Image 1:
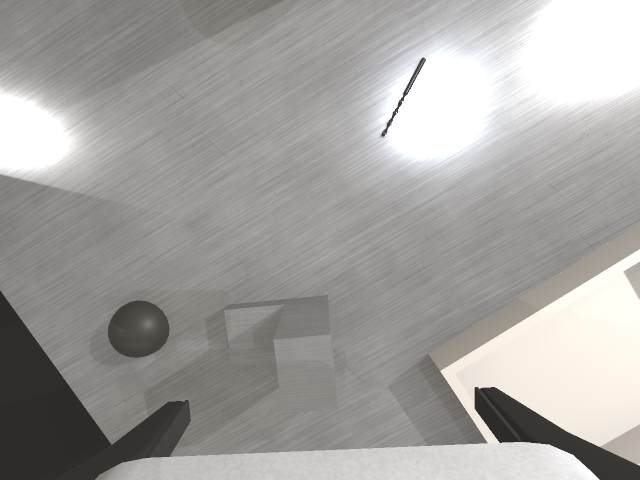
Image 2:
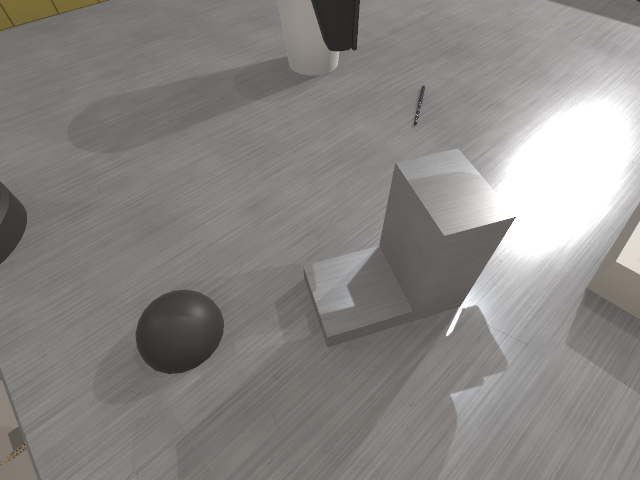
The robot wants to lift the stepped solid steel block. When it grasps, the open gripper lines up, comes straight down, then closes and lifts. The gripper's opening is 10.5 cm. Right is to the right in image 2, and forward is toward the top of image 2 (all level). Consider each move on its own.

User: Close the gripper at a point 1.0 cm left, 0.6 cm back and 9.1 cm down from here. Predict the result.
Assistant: It's held firmly, and lifts cleanly.

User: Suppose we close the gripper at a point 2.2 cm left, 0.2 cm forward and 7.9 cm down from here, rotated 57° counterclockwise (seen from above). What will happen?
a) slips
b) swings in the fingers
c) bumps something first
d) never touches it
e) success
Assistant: a

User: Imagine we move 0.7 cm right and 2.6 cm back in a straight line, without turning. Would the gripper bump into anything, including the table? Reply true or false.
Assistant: false

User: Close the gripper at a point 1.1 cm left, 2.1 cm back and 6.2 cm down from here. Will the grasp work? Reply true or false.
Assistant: true

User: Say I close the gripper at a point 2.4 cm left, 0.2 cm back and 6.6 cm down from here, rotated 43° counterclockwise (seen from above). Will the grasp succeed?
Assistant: No.

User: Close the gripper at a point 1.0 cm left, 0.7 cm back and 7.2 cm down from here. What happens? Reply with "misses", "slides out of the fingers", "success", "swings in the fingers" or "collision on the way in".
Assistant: success

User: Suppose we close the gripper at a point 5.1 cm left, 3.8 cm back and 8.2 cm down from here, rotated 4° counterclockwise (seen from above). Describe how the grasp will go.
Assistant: A finger hits the stepped solid steel block on the way in.

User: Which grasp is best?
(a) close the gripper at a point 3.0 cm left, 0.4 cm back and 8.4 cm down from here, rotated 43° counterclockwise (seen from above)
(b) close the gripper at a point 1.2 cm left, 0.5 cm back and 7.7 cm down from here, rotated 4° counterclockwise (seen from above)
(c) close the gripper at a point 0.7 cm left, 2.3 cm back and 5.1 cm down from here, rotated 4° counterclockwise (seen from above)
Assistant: (b)

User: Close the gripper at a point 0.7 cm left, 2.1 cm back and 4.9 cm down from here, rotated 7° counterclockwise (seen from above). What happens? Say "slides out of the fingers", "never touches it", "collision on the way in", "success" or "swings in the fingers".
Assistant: never touches it

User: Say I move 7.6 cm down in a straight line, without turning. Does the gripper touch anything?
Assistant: No

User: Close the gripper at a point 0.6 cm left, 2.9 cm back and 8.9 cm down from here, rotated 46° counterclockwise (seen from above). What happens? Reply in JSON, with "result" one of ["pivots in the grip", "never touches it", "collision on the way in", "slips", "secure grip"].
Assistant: {"result": "pivots in the grip"}
